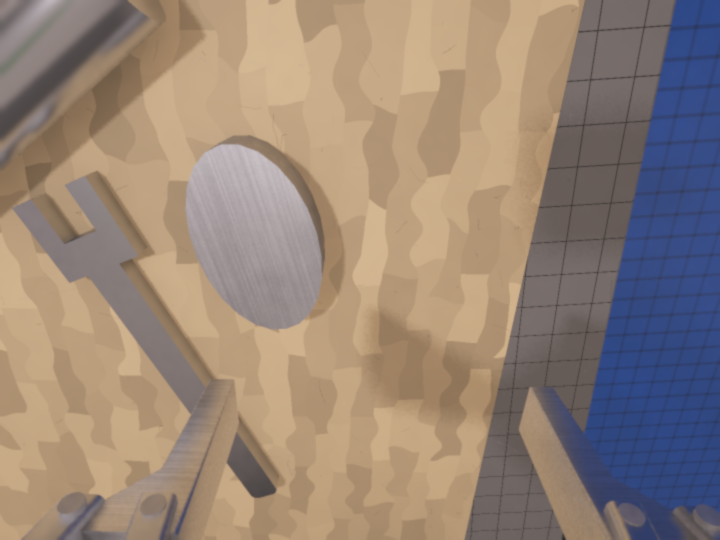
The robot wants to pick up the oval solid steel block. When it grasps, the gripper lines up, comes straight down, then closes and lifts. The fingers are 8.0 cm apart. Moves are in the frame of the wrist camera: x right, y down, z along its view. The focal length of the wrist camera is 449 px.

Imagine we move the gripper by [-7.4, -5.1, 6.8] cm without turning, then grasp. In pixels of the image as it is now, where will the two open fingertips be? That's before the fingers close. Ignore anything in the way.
[106, 237] and [294, 243]

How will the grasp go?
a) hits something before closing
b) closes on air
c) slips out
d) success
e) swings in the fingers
a

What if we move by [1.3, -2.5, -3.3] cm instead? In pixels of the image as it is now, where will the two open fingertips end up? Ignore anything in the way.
[256, 328] and [644, 338]

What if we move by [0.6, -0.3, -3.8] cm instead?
[216, 442] and [626, 452]

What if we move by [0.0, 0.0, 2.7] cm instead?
[258, 378] and [495, 384]

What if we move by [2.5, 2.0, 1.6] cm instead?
[330, 449] and [583, 455]

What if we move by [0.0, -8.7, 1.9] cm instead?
[253, 110] and [502, 120]

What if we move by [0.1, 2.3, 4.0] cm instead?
[269, 434] and [487, 439]
